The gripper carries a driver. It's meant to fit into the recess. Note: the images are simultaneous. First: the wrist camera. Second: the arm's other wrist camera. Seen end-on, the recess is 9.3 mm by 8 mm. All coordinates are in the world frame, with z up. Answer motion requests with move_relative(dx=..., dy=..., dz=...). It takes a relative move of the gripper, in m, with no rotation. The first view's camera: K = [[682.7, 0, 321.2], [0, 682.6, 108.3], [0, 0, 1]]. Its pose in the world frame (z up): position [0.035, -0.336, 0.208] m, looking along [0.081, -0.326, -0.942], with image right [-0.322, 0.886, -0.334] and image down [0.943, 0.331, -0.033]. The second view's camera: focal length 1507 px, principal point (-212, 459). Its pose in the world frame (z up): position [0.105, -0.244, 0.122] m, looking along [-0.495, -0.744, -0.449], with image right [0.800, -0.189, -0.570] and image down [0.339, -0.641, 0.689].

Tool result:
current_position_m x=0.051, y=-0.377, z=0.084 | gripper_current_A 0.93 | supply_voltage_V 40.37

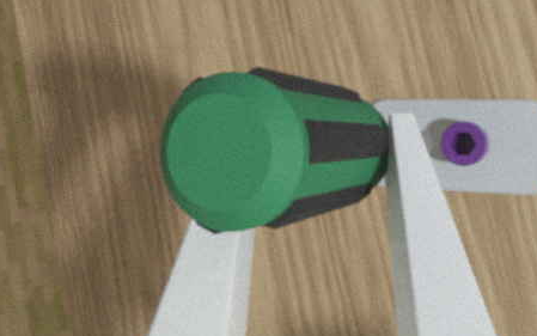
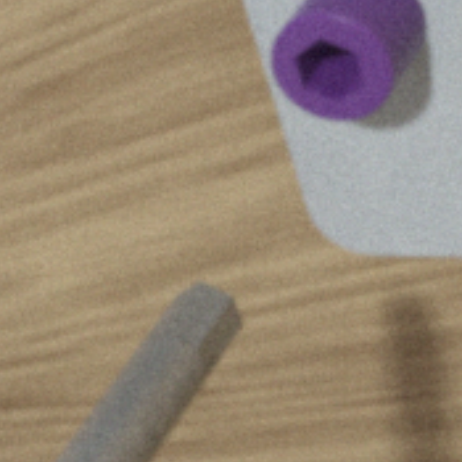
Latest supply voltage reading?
40.37 V

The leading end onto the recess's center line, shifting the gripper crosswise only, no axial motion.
move_relative(dx=-0.002, dy=0.007, dz=0.000)
